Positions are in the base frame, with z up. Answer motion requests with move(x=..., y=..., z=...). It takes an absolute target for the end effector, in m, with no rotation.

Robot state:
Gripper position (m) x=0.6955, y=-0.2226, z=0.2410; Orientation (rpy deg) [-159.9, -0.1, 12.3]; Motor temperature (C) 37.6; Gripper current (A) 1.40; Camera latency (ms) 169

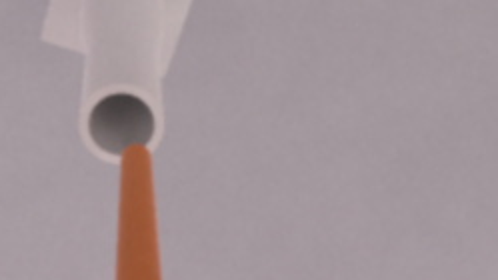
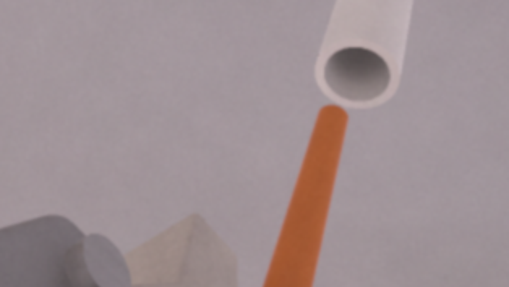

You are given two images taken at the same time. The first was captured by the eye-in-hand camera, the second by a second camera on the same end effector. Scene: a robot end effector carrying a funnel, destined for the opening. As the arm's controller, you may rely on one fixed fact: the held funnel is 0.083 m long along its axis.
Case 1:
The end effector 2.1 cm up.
move(x=0.6955, y=-0.2226, z=0.2620)
